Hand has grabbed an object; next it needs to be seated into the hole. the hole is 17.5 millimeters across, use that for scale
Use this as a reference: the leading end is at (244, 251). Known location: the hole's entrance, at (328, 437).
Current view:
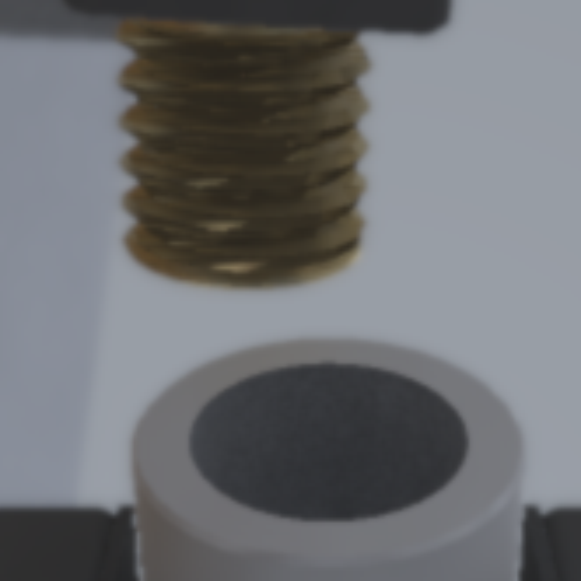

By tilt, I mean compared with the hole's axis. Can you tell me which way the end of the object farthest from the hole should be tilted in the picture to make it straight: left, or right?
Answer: Left

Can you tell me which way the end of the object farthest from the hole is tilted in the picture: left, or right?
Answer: Right

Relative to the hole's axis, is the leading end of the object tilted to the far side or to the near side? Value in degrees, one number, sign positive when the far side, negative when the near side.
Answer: -9

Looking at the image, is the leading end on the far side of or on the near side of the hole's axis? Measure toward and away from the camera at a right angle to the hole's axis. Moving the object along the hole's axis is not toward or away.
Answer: far side

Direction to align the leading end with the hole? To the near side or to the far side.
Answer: near side

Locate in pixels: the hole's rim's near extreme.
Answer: (333, 521)

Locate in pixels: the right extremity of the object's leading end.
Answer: (355, 253)

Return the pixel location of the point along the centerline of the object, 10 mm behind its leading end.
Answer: (244, 103)

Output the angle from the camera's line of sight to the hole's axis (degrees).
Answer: 56°

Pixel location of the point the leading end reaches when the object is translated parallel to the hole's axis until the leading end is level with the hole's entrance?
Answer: (246, 299)

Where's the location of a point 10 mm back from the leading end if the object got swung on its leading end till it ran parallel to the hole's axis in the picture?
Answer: (238, 111)
